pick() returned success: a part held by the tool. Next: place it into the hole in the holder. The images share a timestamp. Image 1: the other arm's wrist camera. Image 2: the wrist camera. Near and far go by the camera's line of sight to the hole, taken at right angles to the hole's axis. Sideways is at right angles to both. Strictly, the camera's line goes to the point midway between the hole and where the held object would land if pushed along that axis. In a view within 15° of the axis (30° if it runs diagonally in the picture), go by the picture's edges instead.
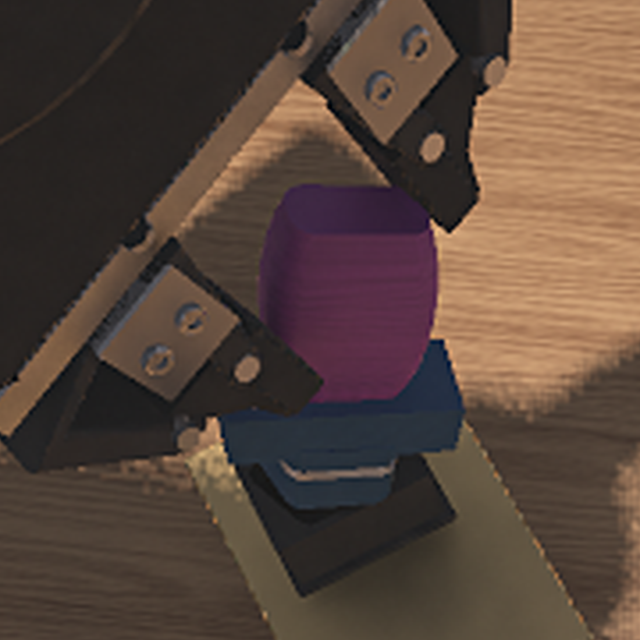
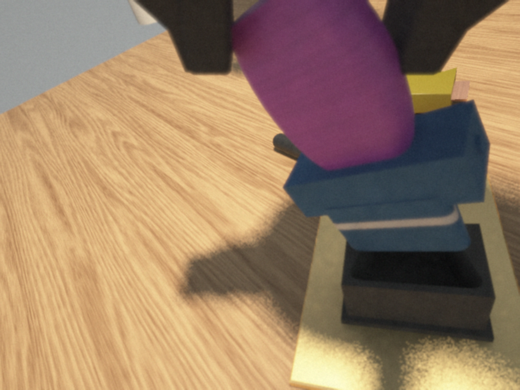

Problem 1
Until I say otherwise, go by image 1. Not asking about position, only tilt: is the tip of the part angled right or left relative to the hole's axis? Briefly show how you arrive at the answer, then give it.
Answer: Tip at (330, 471)
50 mm back along its center line: (348, 306)
If it were straight, that would be at (252, 336)
The difference has a component of 98.7 px right
At about 5.47 px/mm, that's 98.7 / 5.47 = 18.0 mm
Its top leans asin(18.0 / 50) = 21° that way, so its tip points left
Answer: left
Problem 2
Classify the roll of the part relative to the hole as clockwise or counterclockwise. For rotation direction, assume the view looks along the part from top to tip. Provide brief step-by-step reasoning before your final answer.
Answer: Across its tip, its midline runs from (258, 476) to (400, 466)
Matched to the hole, that would run from (263, 489) to (395, 454)
So it's rolled about 13° clockwise
Answer: clockwise
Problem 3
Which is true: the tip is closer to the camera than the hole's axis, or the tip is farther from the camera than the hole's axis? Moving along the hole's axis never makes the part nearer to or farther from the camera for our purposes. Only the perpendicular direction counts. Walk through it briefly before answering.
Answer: Image 1: tip at (330, 471), hole at (331, 470)
Image 2: tip at (411, 225), hole at (411, 253)
Let g be the gap along the axis, d the offset away from image 1's camera, and s the offset to the right in image 1
s ≈ -0.2 mm
In image 1 it looks -0.2 mm out along the axis: 0.54 g + 0.84 d = -0.2
In image 2 it looks 8.4 mm out along the axis: 0.59 g - 0.8 d - 0.06 s = 8.4
Solving: g = 7.4 mm, d = -5.0 mm
Answer: closer
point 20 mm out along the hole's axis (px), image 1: (304, 424)
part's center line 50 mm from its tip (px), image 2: (326, 86)
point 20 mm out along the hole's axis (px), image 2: (412, 207)
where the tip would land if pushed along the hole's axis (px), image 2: (410, 240)
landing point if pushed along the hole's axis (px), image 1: (340, 487)
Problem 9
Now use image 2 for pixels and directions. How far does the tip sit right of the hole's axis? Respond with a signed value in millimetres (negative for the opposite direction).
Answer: -0.2
